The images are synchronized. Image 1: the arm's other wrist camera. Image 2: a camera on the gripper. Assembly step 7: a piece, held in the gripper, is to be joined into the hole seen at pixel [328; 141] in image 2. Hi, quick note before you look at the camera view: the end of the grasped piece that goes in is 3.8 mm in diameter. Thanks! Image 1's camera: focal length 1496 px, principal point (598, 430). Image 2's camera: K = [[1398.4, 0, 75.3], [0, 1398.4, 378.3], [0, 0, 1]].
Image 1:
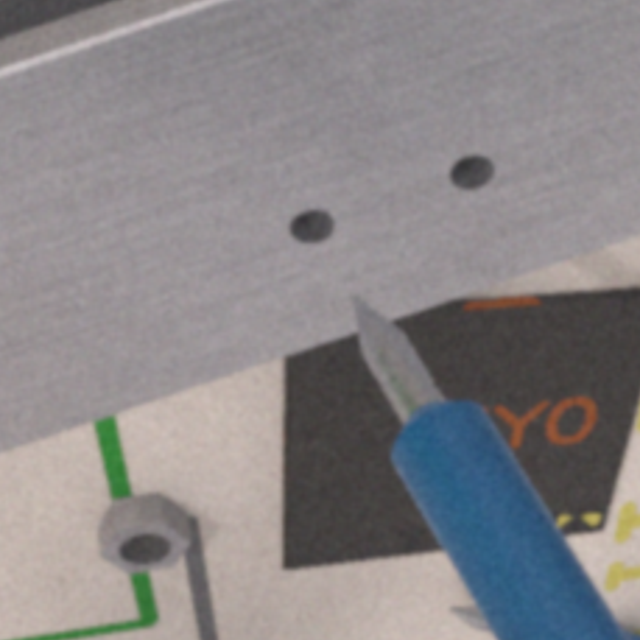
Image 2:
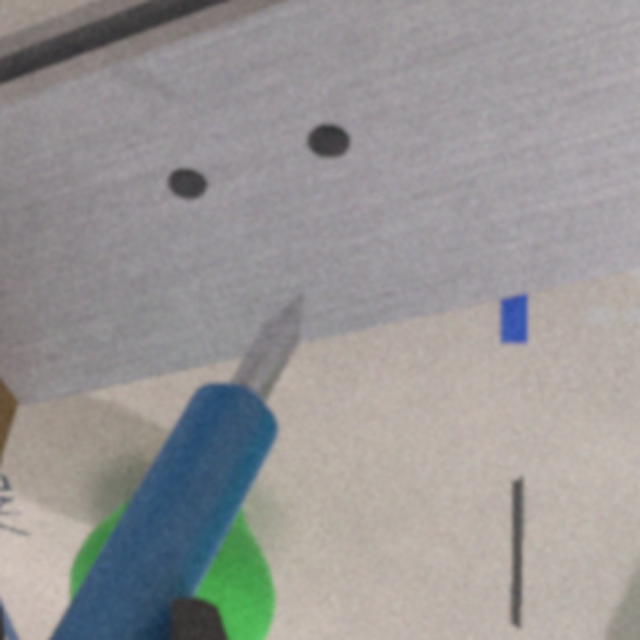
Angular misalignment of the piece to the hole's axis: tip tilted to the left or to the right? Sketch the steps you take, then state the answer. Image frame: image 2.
Tip at (301, 296)
30 mm back along its center line: (169, 533)
If it were straight, that would be at (262, 556)
The difference has a component of 95.6 px to the left
At about 12.24 px/mm, that's 95.6 / 12.24 = 7.8 mm
Its rear end leans asin(7.8 / 30) = 15° that way, so its tip points to the right
=> Right
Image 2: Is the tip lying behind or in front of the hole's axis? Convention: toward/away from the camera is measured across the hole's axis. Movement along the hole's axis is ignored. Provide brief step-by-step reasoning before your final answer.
Image 2: tip at (301, 296), hole at (328, 141)
Image 1: tip at (355, 297), hole at (312, 227)
Let g be the gap along the axis, d the offset away from image 2's camera, and s the offset to the right in image 2
s ≈ -0.3 mm
In image 2 it looks 14.6 mm out along the axis: 0.63 g + 0.78 d = 14.6
In image 1 it looks 6.5 mm out along the axis: 0.69 g - 0.69 d - 0.23 s = 6.5
Solving: g = 15.5 mm, d = 6.2 mm
=> Behind
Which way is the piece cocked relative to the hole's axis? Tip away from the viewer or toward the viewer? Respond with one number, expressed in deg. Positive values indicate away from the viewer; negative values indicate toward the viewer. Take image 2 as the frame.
-1
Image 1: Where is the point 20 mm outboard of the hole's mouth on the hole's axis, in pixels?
(346, 385)
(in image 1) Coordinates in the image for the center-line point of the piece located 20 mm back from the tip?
(460, 471)
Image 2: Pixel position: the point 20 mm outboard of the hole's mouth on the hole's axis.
(307, 283)
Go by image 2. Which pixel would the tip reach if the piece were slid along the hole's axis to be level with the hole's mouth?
(318, 188)
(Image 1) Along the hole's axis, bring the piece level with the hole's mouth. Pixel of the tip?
(327, 176)
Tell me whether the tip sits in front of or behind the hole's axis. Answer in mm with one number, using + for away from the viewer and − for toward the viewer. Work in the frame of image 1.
-5.8
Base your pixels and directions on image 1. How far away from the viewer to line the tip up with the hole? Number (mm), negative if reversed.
+5.8
